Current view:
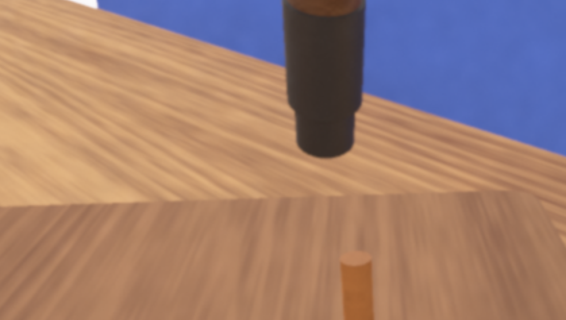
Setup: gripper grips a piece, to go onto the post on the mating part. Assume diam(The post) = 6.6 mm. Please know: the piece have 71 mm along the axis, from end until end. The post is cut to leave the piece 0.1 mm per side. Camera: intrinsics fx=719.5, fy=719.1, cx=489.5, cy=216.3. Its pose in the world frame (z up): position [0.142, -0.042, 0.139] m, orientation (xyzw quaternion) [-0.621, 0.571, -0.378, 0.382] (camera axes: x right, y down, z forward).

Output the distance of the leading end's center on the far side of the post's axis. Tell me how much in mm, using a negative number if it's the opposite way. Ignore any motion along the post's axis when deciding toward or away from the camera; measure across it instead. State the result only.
12
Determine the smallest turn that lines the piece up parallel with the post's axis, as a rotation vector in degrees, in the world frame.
[-8, 19, 0]
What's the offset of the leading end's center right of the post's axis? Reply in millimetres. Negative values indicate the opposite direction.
-5
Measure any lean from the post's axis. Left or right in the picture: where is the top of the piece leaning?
Right
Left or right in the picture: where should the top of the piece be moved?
Left
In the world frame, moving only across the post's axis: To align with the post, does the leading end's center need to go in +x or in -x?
-x
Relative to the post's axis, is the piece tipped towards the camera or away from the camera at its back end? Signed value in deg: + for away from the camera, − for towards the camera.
-20
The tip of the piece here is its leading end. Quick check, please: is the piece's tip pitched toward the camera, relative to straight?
No
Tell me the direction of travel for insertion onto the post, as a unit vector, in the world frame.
[0.00, 0.00, -1.00]
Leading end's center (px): (325, 141)
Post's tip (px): (355, 258)
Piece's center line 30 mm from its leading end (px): (324, 14)
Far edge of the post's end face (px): (355, 251)
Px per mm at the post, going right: 4.8
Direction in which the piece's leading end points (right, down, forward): [-0.15, 0.70, 0.69]
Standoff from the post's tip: 22 mm
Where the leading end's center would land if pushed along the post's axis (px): (331, 234)
